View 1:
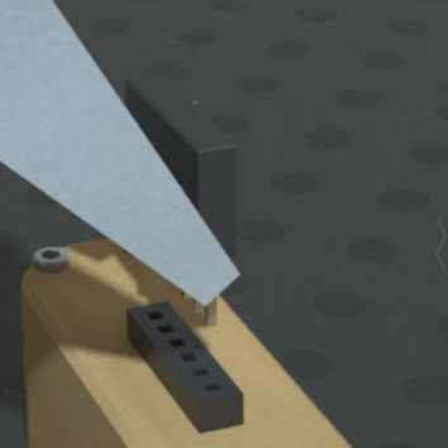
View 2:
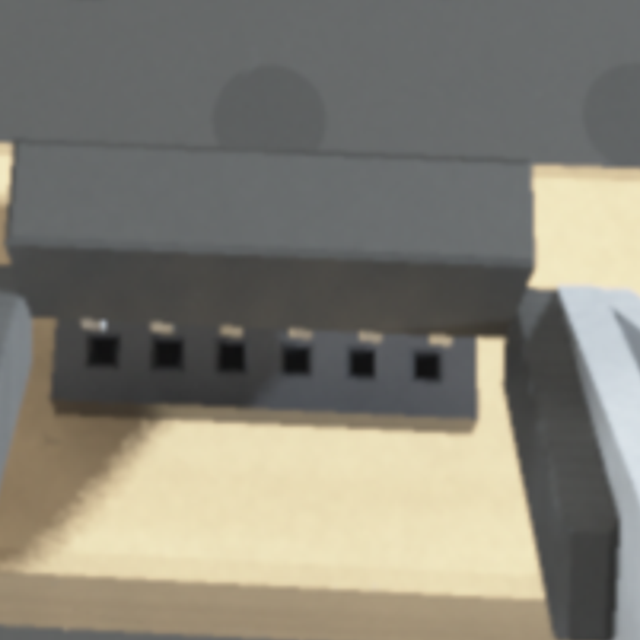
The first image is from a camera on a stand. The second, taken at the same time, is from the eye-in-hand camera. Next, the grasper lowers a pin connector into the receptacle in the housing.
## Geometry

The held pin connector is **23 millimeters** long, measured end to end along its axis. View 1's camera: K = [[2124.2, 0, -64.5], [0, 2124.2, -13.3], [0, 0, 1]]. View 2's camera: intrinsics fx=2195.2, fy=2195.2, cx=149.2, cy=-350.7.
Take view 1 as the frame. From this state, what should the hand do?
It's lined up and straight, so push it straight in.
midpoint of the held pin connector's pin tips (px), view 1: (181, 289)
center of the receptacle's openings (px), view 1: (182, 349)
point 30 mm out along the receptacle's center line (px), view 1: (180, 117)
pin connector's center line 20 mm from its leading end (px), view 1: (179, 133)
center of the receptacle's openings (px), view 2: (264, 357)
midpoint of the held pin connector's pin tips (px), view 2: (266, 326)
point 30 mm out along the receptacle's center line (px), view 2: (268, 203)
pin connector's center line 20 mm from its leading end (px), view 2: (269, 219)
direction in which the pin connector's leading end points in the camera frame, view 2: [0.04, 0.50, 0.87]
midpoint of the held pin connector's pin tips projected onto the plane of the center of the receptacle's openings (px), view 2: (265, 360)
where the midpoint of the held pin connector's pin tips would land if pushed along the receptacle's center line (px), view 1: (181, 350)
